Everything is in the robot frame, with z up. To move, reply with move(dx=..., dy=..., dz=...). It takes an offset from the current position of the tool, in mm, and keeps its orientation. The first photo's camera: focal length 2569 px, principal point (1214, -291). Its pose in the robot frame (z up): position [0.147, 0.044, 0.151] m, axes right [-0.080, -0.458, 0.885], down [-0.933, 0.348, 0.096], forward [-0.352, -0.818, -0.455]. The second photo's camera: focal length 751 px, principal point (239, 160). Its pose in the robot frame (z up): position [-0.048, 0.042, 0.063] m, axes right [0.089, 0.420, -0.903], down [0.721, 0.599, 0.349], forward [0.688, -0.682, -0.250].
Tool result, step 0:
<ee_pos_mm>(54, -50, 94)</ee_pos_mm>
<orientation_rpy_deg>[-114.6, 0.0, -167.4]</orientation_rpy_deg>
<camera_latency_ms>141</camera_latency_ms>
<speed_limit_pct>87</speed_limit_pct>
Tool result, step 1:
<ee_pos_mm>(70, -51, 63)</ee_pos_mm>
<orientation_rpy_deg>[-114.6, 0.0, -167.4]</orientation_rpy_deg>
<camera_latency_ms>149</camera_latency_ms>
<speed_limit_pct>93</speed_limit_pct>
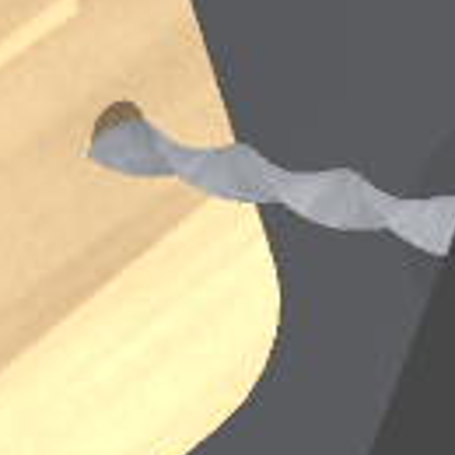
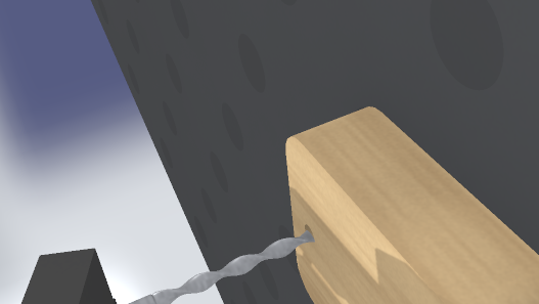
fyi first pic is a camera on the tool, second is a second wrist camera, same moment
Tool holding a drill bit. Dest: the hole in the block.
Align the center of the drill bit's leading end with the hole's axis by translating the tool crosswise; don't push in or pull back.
move(dx=0, dy=-1, dz=0)

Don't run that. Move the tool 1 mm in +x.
move(dx=1, dy=0, dz=0)
